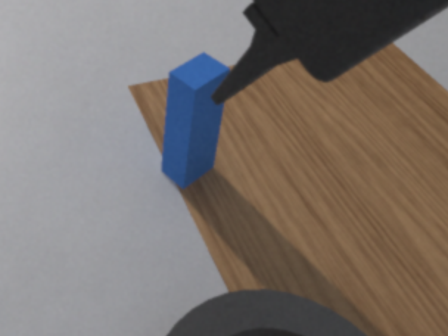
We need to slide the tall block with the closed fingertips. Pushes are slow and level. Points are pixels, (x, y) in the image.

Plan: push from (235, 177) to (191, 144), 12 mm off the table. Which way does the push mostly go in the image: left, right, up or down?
left

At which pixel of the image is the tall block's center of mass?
(193, 123)

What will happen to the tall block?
It slides, and turns counterclockwise by about 50° (seen from above).
